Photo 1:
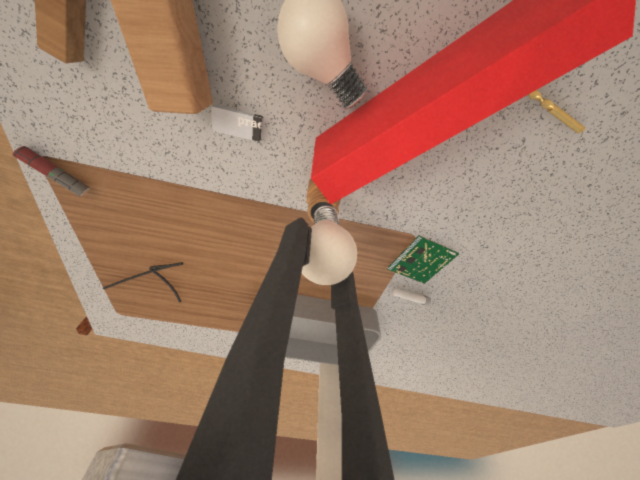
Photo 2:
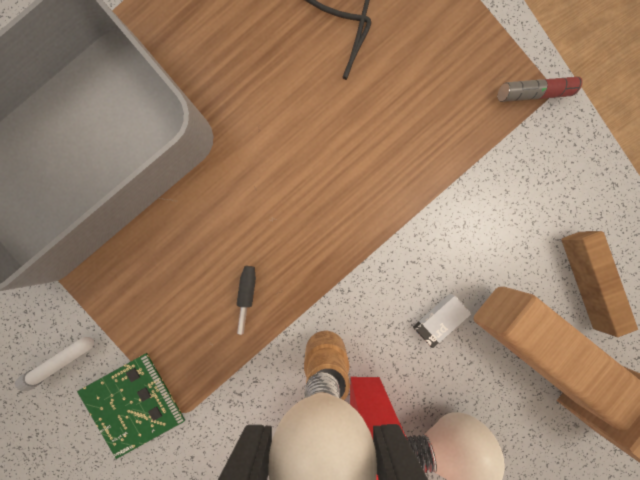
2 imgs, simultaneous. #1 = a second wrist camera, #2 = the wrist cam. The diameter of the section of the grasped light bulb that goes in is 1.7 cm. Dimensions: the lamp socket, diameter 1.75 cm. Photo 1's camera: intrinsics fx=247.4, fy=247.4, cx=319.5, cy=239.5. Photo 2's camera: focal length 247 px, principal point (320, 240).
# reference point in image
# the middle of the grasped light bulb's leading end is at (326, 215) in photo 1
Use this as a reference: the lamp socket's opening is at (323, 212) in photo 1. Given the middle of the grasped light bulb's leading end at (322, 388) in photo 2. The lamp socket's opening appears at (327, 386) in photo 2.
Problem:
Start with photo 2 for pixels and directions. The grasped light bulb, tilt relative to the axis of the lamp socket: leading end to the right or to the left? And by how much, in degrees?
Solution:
right, 1°
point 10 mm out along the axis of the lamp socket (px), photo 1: (322, 221)
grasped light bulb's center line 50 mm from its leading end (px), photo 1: (325, 269)
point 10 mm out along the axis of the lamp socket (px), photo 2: (328, 399)
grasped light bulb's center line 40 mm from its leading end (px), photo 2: (322, 462)
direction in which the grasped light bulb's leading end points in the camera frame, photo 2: [0.00, 0.00, 1.00]
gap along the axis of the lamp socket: 0 mm
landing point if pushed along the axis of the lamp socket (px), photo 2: (322, 387)
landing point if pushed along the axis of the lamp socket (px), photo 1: (326, 215)
